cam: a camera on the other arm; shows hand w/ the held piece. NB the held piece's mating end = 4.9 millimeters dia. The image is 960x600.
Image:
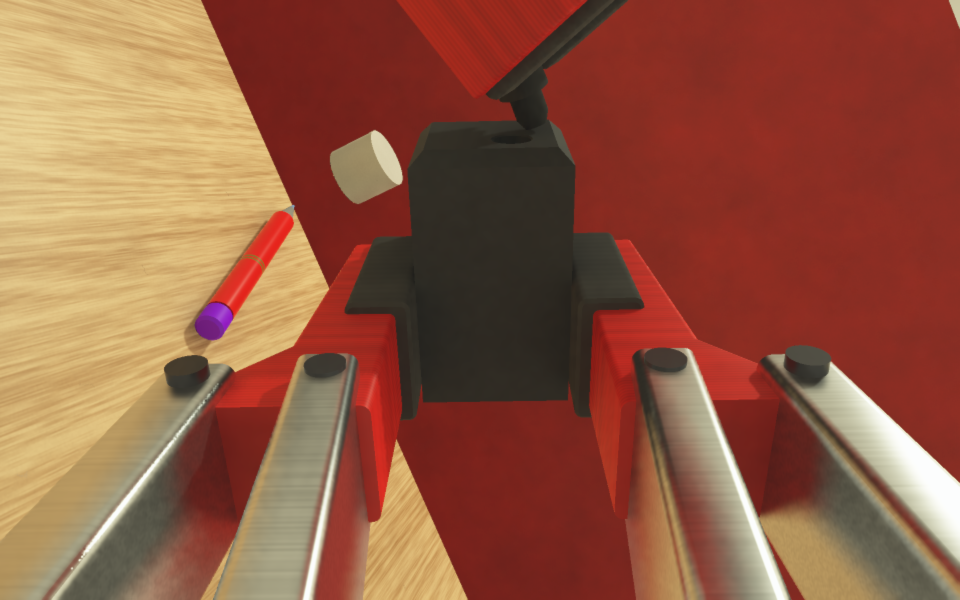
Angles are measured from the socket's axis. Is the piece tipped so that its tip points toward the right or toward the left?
Its tip points toward the right.

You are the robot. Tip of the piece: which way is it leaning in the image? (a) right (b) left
a

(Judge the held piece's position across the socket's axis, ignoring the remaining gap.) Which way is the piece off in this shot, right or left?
It's off to the right.

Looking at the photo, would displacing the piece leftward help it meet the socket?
Yes

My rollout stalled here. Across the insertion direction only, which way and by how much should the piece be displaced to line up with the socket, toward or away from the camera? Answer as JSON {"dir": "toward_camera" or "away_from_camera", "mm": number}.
{"dir": "toward_camera", "mm": 5.4}
